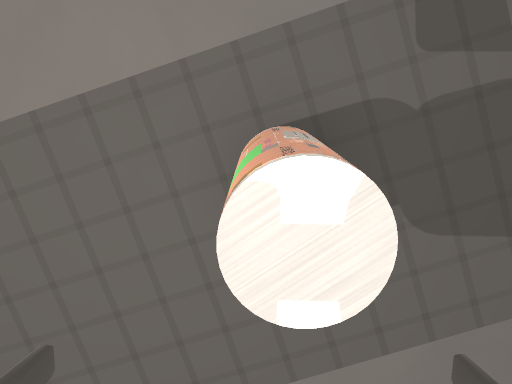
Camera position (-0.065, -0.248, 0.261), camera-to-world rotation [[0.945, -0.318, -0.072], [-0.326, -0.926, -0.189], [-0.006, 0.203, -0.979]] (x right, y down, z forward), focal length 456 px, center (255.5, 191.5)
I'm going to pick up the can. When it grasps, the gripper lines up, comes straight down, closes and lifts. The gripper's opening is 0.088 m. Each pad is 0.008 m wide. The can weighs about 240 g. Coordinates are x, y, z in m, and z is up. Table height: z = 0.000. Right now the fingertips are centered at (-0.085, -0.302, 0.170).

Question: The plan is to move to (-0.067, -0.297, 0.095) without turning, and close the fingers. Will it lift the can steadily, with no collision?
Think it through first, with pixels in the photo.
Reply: Open fingertips: (179, 222) and (412, 227)
Their height above the table: 0.095 m
Way in: clear.
The fingers overlap it by 0.039 m from their tips.
Width at the pads: 0.052 m
Once gripped, the pads press on it head-on.
Weight: about 240 g
Center of mass: (291, 196), 0.005 m horizontally from the middle of where it's gripped
The pads can hold that.
Answer: Yes.
